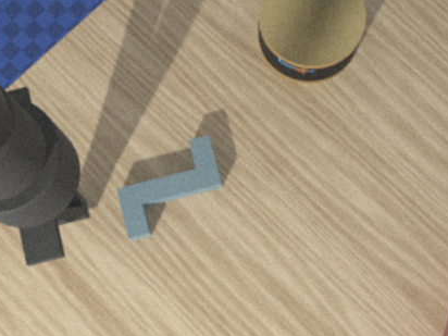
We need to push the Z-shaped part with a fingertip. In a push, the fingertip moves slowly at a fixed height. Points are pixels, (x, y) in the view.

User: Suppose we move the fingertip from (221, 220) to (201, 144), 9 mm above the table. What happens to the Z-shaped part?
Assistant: It slides, and turns counterclockwise by about 40° (seen from above).
